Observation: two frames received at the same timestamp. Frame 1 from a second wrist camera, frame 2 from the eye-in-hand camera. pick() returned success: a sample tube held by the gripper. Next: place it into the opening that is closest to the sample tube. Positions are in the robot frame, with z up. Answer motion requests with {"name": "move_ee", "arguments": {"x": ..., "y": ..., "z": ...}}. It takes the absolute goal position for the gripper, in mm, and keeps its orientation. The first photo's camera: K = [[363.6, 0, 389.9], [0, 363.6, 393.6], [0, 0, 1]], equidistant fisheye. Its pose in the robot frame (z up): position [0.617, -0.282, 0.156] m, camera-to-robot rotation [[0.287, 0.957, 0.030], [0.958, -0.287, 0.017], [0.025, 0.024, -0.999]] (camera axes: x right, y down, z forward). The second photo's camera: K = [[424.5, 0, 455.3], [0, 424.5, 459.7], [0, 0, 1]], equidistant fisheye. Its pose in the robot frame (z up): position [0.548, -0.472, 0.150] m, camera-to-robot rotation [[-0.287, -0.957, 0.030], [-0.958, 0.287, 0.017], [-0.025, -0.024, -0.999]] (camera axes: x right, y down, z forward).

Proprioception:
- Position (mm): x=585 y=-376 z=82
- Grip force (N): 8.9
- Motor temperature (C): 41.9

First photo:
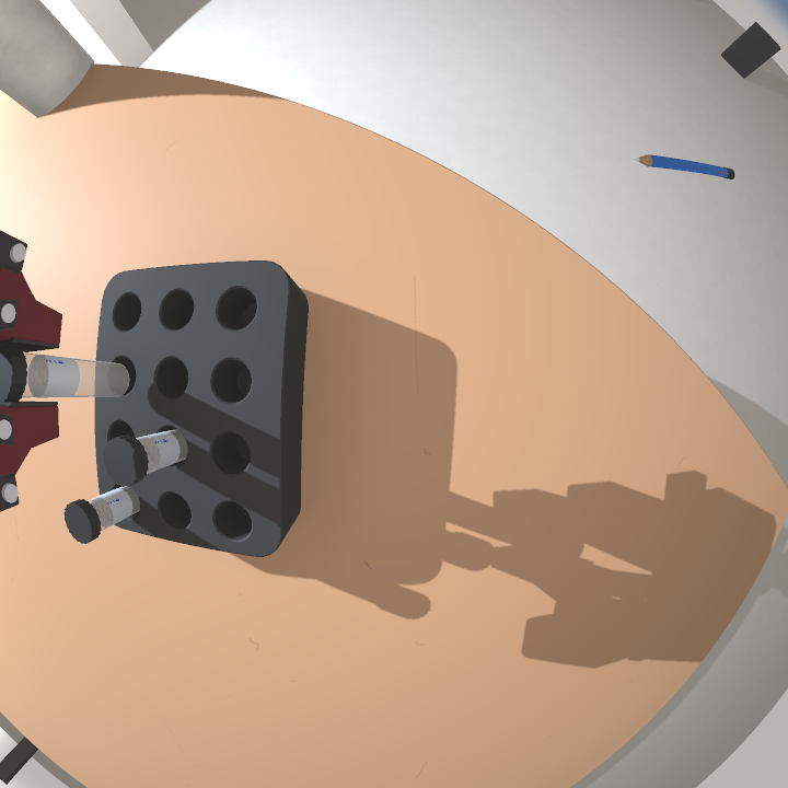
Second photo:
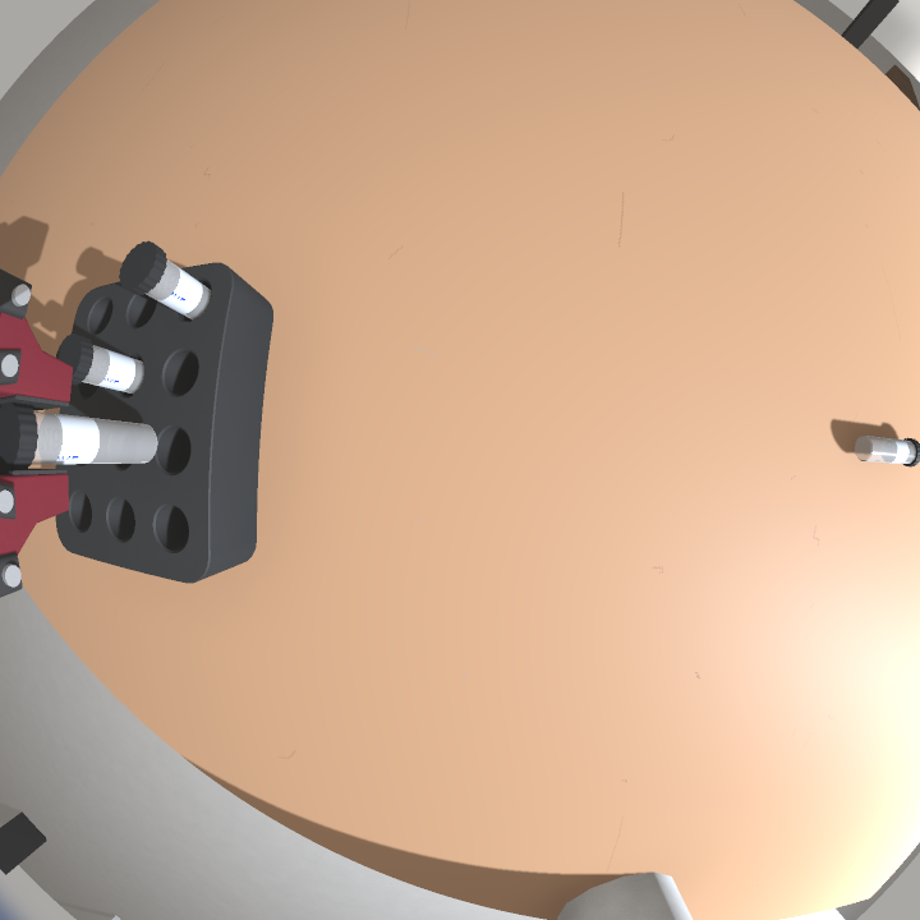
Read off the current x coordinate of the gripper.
585 mm
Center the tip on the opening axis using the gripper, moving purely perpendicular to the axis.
{"name": "move_ee", "arguments": {"x": 582, "y": -381, "z": 82}}
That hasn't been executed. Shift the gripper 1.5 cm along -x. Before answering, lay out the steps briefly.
Now at x=585 y=-376 z=82
Move by x=-15 y=0 z=0
x: 585 - 15 = 570
y: -376 + 0 = -376
z: 82 + 0 = 82
So: {"name": "move_ee", "arguments": {"x": 570, "y": -376, "z": 82}}
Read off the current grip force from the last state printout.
8.9 N
